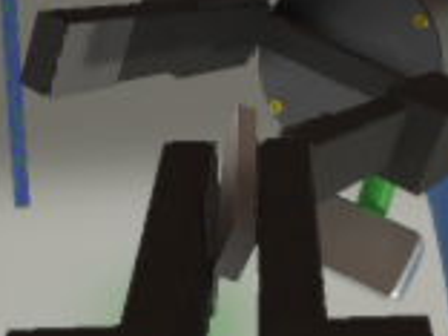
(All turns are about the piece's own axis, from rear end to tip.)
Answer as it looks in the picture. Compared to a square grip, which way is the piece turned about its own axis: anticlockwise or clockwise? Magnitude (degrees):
Clockwise, 26°

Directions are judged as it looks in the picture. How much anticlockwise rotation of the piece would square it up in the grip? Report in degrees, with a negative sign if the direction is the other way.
26

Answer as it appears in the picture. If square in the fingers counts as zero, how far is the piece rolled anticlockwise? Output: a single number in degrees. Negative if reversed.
-26

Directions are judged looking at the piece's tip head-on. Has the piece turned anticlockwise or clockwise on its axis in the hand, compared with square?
Anticlockwise
